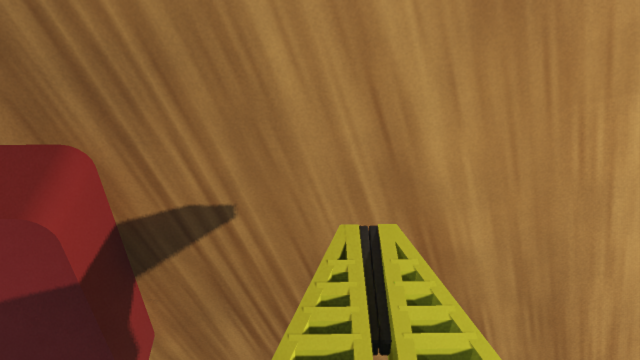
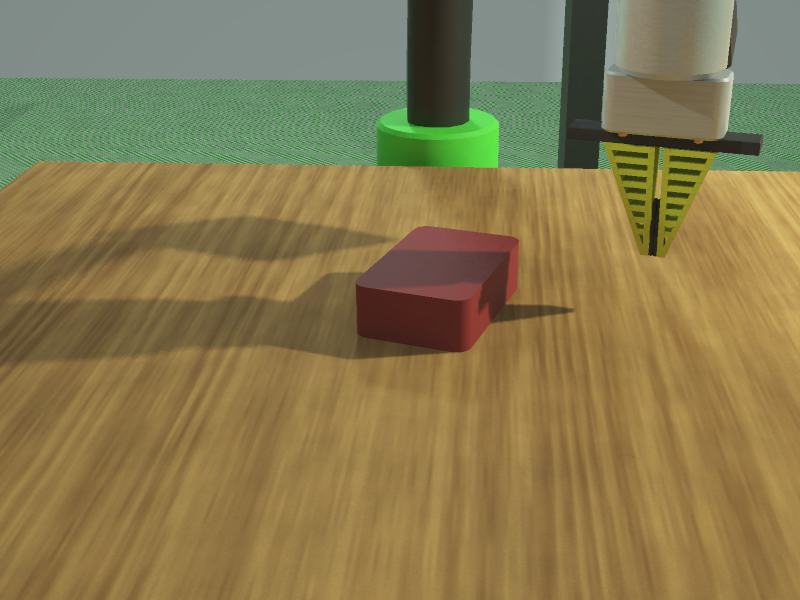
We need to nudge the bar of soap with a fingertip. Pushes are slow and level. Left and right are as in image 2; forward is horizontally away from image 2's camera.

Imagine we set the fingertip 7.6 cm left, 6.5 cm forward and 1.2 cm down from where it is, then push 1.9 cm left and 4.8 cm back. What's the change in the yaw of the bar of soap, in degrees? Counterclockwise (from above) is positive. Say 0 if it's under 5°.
0
